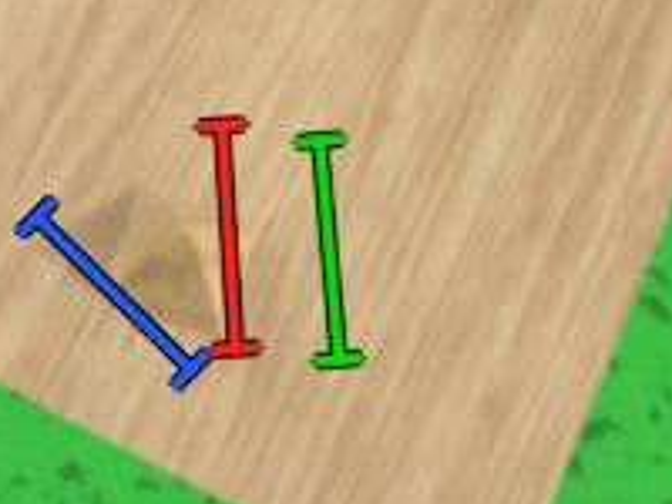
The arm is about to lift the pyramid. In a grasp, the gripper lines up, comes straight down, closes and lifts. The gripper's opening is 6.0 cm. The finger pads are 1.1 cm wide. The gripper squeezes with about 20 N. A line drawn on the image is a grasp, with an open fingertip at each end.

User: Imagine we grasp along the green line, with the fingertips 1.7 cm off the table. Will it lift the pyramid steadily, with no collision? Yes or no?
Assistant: No
